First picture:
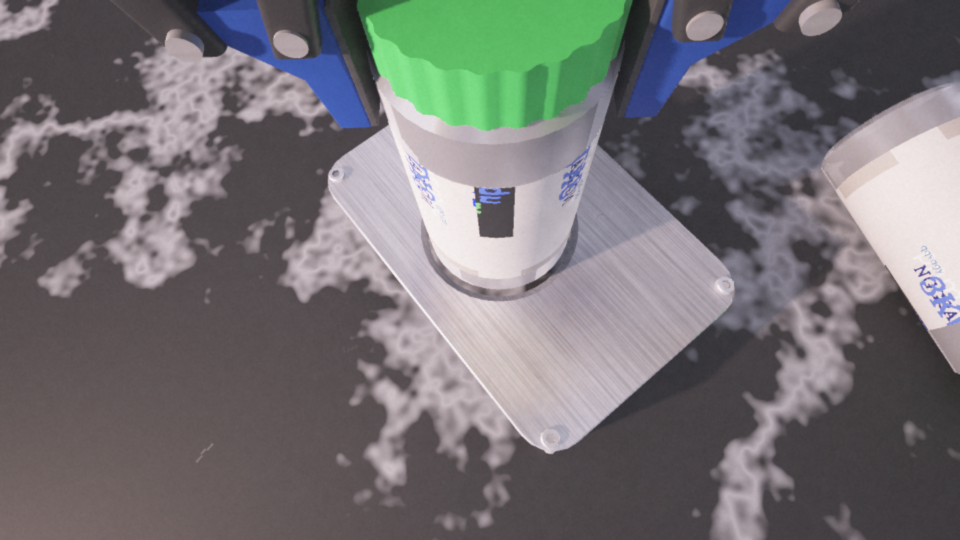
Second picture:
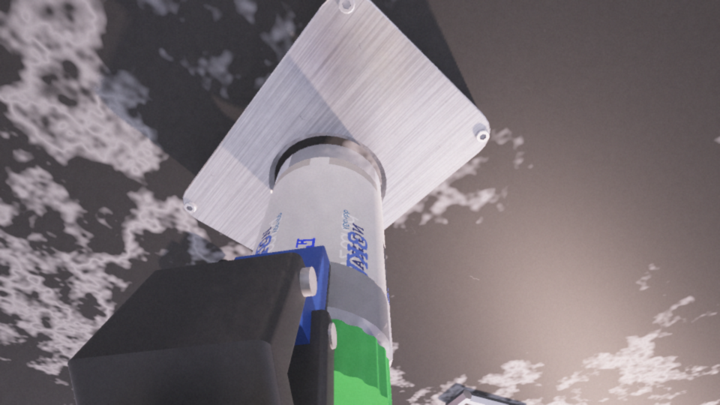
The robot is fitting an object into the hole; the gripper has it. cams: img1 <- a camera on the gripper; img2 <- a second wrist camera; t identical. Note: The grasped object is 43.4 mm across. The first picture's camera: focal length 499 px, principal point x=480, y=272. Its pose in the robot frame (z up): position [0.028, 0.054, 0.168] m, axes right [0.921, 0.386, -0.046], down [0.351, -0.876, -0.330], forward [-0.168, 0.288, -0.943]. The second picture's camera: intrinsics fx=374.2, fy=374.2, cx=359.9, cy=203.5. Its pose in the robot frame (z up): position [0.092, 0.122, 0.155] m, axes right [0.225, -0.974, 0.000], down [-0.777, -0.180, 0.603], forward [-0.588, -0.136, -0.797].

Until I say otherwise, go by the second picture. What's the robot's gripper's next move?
It's lined up and straight, so guide it straight in.
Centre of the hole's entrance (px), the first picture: x=499, y=225
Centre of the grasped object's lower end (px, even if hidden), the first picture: x=499, y=225
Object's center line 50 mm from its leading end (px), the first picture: x=496, y=130
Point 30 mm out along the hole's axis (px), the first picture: x=497, y=177
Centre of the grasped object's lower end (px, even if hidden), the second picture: x=329, y=187
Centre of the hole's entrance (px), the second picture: x=327, y=185
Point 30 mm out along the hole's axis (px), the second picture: x=322, y=232
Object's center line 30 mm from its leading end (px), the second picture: x=323, y=235
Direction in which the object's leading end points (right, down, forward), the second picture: [0.00, -0.60, 0.80]
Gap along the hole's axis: 1.5 mm
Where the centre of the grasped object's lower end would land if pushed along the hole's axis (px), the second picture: x=329, y=185
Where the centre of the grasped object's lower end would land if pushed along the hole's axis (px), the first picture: x=499, y=227
